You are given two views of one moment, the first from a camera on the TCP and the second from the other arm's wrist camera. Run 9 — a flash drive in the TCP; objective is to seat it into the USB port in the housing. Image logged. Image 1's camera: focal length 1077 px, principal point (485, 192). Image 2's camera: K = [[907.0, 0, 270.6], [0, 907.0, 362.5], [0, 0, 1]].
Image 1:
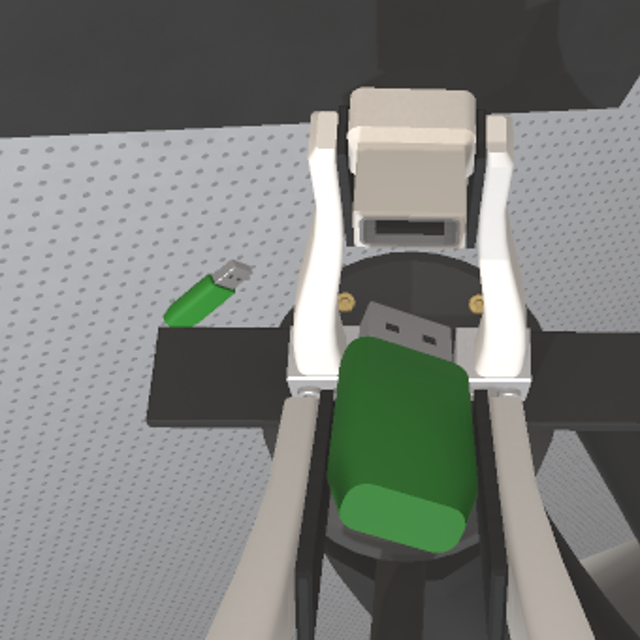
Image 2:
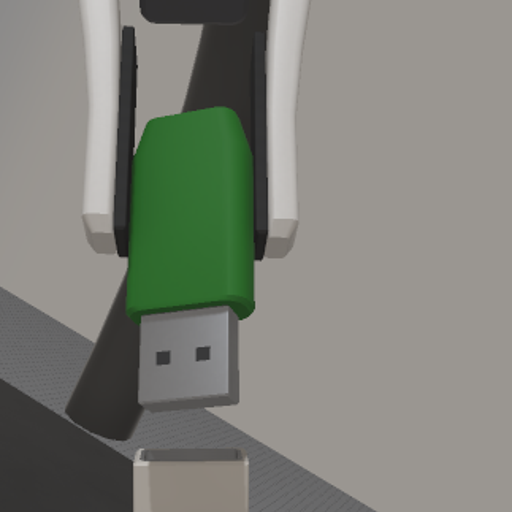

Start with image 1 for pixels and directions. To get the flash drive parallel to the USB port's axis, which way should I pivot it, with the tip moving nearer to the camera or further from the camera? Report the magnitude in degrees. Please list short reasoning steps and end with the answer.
If it were straight, the flash drive would be seen about 57° from end-on
It's seen about 29° from end-on
Its tail end leans 57 - 29 = 28° nearer to the camera, so its tip points further from the camera
Answer: 28° nearer

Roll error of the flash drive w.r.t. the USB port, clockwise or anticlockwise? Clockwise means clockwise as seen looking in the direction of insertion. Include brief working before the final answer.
Across its tip, its midline runs from (364, 313) to (445, 340)
Matched to the USB port, that would run from (362, 326) to (448, 327)
So it's rolled about 20° clockwise
Answer: clockwise

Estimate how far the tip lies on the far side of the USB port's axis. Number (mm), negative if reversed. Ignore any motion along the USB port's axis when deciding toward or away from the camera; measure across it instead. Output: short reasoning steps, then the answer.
Image 1: tip at (405, 326), USB port at (409, 232)
Image 2: tip at (188, 404), USB port at (191, 454)
Let g be the gap along the axis, d the offset away from image 1's camera, and s the offset to the right in image 1
s ≈ -0.2 mm
In image 1 it looks 13.2 mm out along the axis: 0.79 g + 0.61 d = 13.2
In image 2 it looks 6.3 mm out along the axis: 0.97 g - 0.25 d = 6.3
Solving: g = 9.1 mm, d = 9.9 mm
Answer: 9.9

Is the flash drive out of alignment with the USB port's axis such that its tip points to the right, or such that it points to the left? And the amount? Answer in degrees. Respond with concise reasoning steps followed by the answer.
Tip at (405, 326)
30 mm back along its center line: (403, 456)
If it were straight, that would be at (399, 536)
The difference has a component of 2.1 px to the right
At about 8.52 px/mm, that's 2.1 / 8.52 = 0.2 mm
Its tail end leans asin(0.2 / 30) = 0° that way
Answer: 0°

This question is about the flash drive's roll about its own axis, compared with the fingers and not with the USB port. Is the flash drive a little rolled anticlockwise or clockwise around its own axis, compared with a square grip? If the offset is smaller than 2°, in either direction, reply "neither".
clockwise
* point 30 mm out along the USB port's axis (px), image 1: (404, 430)
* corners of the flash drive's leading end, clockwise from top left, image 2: (136, 403), (228, 395), (239, 405), (150, 413)
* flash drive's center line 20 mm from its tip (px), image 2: (190, 259)
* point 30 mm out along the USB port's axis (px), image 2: (191, 234)
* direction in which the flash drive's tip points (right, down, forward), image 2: [0.01, 0.94, -0.33]
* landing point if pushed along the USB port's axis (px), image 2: (188, 474)
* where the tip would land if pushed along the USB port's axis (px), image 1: (406, 273)
